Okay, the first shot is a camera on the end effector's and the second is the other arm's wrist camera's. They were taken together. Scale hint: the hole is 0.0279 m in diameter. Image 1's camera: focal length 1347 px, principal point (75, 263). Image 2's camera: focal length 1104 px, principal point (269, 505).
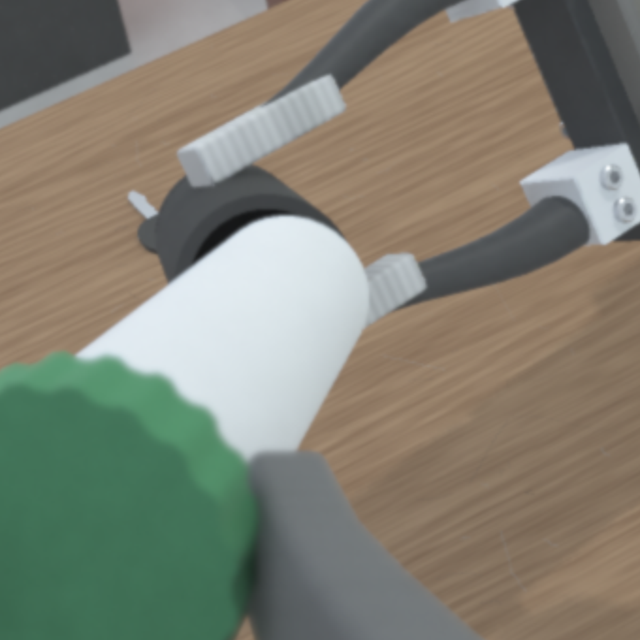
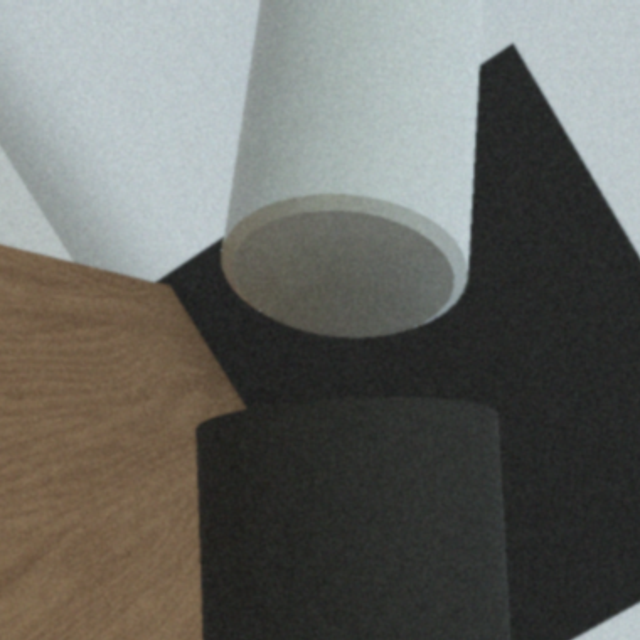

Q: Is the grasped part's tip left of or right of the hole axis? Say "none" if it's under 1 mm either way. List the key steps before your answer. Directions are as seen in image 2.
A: Tip at (342, 279), hole at (345, 424)
Gap along the axis ≈ 15.8 mm
Pushed straight in, it lands at (348, 421)
Its miss has a component of 3.6 px right
Scale that way ≈ 9.09 px/mm
Offset = 3.6 / 9.09 = 0.4 mm
=> none

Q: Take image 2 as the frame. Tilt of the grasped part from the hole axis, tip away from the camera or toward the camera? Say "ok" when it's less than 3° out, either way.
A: Toward

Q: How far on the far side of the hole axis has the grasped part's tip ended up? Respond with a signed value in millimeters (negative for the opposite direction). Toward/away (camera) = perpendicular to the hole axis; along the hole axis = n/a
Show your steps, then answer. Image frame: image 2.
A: Image 2: tip at (342, 279), hole at (345, 424)
Image 1: tip at (288, 294), hole at (265, 284)
Let g be the gap along the axis, d the offset away from image 2's camera, and s the offset to the right in image 2
s ≈ 0.4 mm
In image 2 it looks 16.0 mm out along the axis: 0.99 g - 0.15 d = 16.0
In image 1 it looks 2.2 mm across the axis (right is positive): -0.98 d + 0.18 s = 2.2
Solving: g = 15.8 mm, d = -2.2 mm
=> -2.2

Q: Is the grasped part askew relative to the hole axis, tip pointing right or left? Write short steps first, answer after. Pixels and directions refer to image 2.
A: Tip at (342, 279)
30 mm back along its center line: (364, 68)
If it were straight, that would be at (330, 19)
The difference has a component of 32.7 px right
At about 8.61 px/mm, that's 32.7 / 8.61 = 3.8 mm
Its tail end leans asin(3.8 / 30) = 7° that way, so its tip points left
=> Left

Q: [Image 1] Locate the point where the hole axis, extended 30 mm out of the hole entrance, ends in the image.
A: (291, 320)

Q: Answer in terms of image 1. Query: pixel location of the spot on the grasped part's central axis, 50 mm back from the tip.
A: (223, 369)

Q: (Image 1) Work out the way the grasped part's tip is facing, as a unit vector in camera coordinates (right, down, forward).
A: [0.32, -0.18, 0.93]

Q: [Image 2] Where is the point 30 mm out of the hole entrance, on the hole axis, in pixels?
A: (333, 163)

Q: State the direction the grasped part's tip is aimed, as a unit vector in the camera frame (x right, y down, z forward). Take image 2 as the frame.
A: [-0.11, 0.92, -0.37]

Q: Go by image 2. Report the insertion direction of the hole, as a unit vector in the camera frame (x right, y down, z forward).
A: [0.04, 1.00, -0.08]

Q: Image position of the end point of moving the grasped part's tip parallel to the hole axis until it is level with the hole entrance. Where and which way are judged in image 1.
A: (275, 277)
